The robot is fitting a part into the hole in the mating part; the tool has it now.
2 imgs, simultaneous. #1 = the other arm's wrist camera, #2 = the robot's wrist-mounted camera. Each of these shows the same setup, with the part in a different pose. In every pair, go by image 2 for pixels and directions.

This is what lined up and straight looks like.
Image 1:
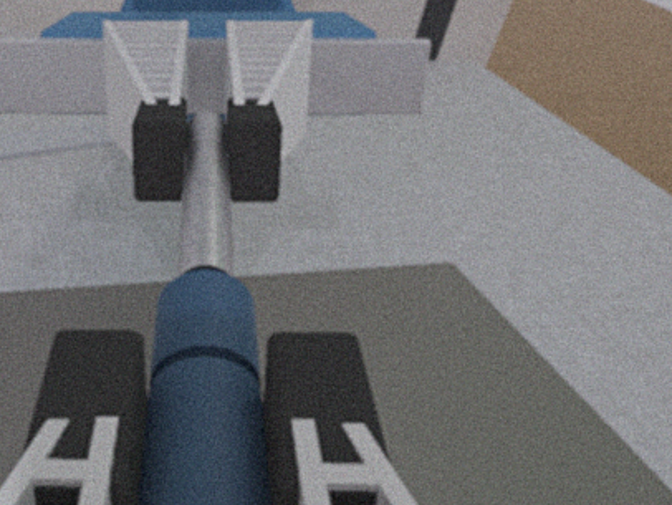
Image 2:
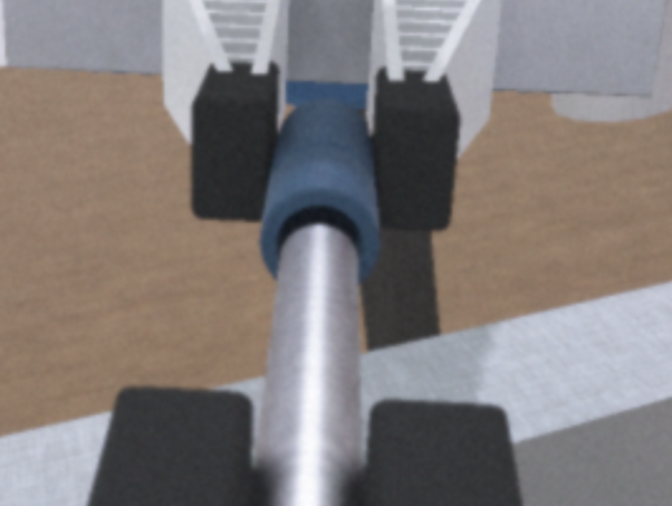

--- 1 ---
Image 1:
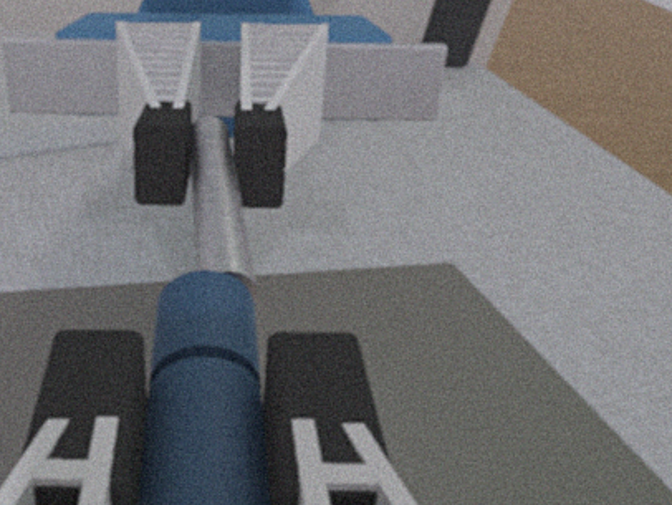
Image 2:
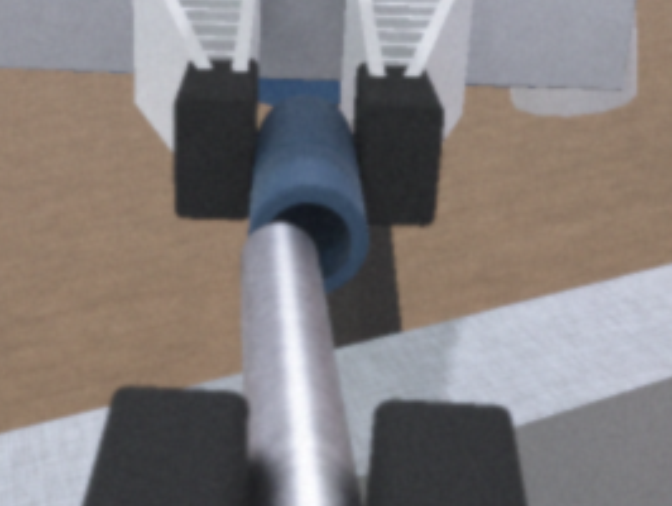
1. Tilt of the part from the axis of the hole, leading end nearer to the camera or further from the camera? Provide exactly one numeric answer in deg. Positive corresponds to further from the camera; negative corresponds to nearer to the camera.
0

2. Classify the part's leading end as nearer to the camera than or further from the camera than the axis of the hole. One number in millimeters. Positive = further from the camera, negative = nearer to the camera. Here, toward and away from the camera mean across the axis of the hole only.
0.4

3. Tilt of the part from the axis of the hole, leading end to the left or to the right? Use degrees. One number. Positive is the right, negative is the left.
-3

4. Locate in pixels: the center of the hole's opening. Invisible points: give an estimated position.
(308, 243)
